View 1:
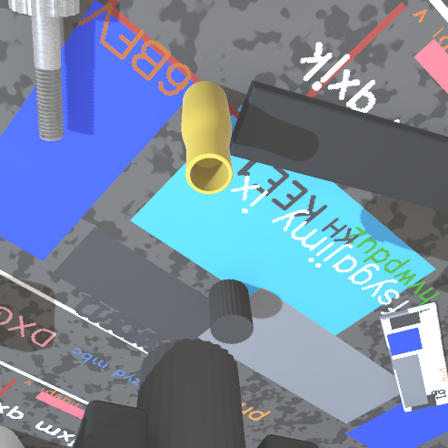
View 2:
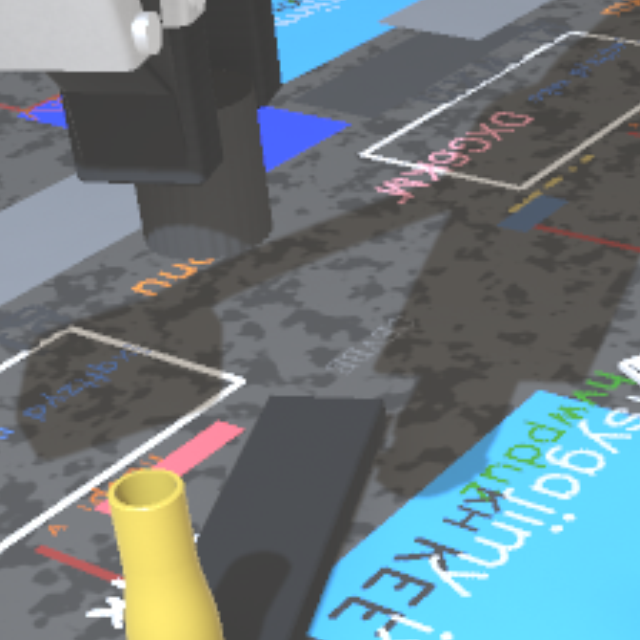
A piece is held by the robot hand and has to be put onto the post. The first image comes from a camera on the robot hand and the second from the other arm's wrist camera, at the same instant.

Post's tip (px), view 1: (209, 174)
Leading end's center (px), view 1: (189, 371)
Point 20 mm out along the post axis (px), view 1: (212, 224)
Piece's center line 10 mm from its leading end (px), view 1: (189, 426)
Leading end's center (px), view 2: (209, 232)
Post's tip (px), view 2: (145, 488)
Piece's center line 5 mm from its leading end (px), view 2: (203, 198)
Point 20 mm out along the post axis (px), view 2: (122, 373)
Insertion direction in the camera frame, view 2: [0.04, 0.82, 0.57]
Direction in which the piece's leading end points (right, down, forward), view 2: [0.04, 0.82, 0.57]
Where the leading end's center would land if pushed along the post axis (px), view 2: (250, 493)
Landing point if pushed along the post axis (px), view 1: (190, 226)
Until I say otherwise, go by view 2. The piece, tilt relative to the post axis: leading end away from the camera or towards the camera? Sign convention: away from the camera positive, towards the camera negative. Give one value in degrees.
0
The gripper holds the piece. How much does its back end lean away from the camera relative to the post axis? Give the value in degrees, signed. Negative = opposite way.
0
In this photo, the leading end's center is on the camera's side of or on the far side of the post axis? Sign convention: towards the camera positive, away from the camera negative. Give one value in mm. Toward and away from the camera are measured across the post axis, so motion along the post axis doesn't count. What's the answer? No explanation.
6.2
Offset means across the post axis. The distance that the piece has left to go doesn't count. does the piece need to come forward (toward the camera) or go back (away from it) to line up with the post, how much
back, 6.2 mm
